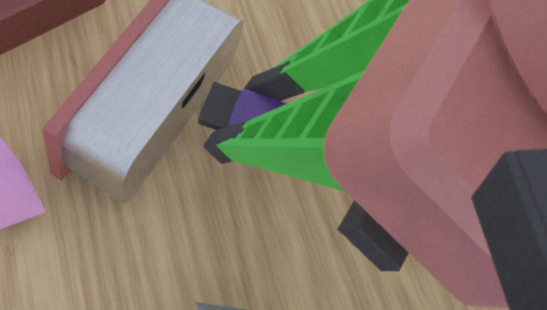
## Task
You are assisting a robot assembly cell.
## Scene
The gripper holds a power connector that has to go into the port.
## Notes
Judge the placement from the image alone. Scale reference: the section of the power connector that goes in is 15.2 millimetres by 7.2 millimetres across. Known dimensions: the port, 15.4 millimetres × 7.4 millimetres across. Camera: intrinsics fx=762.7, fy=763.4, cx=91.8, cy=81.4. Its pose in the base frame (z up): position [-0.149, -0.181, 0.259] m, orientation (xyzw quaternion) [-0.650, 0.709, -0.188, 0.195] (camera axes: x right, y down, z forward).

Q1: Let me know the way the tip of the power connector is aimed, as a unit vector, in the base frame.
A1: [0.49, 0.87, -0.05]
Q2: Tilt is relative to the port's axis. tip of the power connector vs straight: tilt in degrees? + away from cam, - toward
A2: -2.9°
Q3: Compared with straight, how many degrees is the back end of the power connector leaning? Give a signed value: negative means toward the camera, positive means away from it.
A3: +2.9°
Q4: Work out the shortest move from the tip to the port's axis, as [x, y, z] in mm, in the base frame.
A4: [2.7, -2.3, -3.2]
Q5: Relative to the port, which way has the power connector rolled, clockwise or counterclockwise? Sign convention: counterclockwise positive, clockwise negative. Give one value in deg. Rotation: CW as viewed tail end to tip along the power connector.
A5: 7.1
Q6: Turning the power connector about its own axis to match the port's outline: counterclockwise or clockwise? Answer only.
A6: Clockwise
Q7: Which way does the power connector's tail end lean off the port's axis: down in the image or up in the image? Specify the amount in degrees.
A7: 10.8° up
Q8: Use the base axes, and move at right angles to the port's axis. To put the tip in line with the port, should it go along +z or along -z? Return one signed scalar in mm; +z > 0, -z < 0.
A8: -3.2
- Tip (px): x=205, y=104
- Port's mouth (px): x=193, y=91
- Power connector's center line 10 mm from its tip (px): x=233, y=113
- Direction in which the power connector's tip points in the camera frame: [-0.90, -0.32, 0.28]
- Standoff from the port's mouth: 7.0 mm
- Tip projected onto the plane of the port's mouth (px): x=188, y=94
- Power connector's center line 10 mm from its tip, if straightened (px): x=230, y=118
